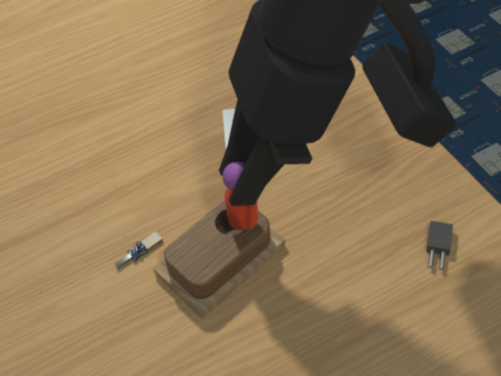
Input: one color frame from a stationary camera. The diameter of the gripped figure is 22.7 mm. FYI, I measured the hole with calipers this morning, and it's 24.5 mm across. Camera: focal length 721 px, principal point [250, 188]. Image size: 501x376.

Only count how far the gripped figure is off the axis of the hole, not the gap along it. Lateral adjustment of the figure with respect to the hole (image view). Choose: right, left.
Left

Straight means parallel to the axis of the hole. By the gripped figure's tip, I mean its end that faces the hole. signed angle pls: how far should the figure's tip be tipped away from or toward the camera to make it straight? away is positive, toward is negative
+3°

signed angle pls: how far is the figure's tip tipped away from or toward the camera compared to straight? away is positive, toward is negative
-3°

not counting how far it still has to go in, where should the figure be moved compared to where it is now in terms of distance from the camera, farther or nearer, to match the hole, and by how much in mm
farther, 5.9 mm

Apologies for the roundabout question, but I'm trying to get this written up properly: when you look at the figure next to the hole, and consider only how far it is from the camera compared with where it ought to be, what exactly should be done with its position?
Move it farther from the camera

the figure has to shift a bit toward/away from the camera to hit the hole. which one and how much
away, 5.9 mm
